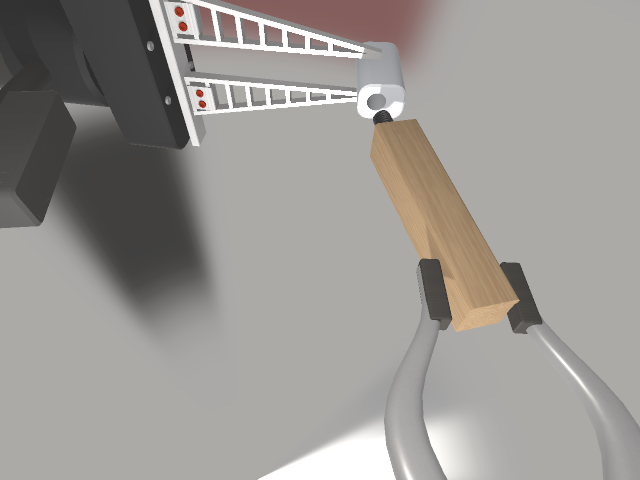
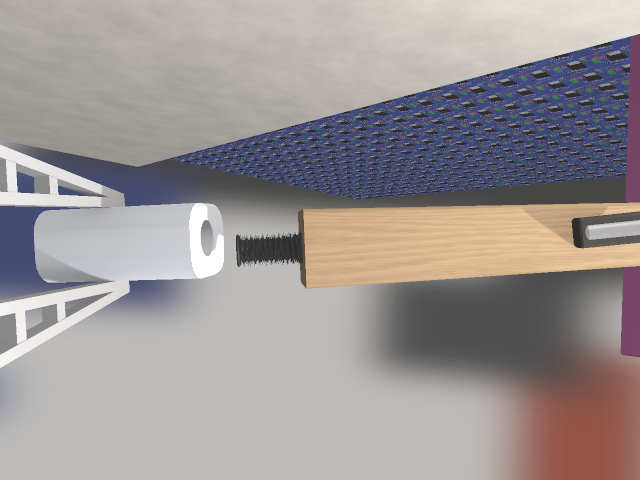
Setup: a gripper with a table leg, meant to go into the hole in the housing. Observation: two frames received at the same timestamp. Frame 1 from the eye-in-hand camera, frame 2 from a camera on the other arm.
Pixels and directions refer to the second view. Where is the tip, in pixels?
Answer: [236, 250]

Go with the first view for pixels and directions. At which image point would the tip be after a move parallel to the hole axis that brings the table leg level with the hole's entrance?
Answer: [380, 108]

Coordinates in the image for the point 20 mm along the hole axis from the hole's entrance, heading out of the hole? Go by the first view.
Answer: [378, 124]

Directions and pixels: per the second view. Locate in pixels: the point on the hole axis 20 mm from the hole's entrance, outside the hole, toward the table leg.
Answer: [274, 235]

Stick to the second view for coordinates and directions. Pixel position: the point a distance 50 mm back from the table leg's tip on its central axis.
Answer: [402, 243]

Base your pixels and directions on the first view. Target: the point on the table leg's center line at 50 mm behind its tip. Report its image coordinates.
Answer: [414, 179]

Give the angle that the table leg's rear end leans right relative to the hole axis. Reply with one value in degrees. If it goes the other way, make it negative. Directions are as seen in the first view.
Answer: 14.3

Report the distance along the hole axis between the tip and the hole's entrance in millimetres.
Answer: 8.0 mm

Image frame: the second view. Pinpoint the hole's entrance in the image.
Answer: [207, 238]

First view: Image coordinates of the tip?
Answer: [381, 117]

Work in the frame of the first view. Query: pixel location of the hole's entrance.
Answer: [376, 102]

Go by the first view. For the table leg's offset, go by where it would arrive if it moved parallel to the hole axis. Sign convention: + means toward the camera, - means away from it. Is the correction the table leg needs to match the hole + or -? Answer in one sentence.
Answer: The correction is +.

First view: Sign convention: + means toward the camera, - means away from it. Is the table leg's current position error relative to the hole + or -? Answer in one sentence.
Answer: The error is -.

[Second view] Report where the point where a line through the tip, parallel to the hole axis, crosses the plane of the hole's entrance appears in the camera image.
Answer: [210, 251]

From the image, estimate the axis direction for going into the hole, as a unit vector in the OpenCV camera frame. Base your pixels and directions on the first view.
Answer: [0.03, -0.79, 0.61]

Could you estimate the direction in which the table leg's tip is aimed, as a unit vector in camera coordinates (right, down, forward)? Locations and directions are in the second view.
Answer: [-0.99, 0.04, -0.11]

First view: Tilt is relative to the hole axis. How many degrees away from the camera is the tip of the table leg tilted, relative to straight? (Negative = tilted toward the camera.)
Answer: -3.6°

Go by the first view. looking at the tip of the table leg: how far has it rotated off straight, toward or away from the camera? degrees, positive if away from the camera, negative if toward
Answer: -3.6°
